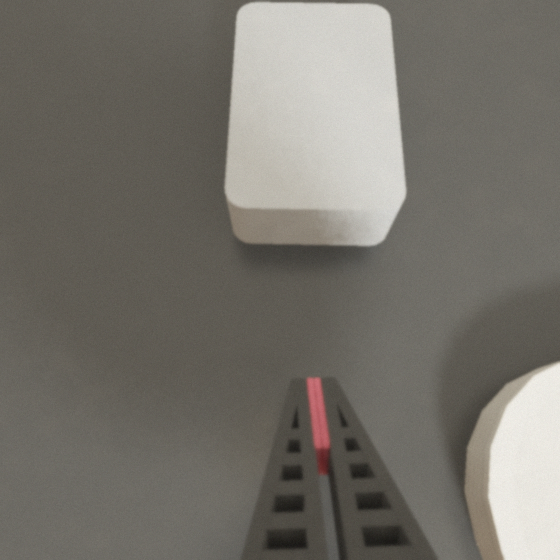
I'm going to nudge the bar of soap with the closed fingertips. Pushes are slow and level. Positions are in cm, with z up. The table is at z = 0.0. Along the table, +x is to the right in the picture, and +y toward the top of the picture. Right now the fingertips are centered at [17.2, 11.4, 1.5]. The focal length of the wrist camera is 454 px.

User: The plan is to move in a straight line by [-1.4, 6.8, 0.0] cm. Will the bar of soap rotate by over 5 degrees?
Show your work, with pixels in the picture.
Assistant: The push goes from [313, 391] to [265, 183].
In the picture, it goes mostly up.
The center of mass is at [311, 121]. Projected to the push's height, it's at [312, 116].
The push's line passes left of the center of mass.
Pushing up, left of the center of mass, turns it clockwise.
Answer: Yes.
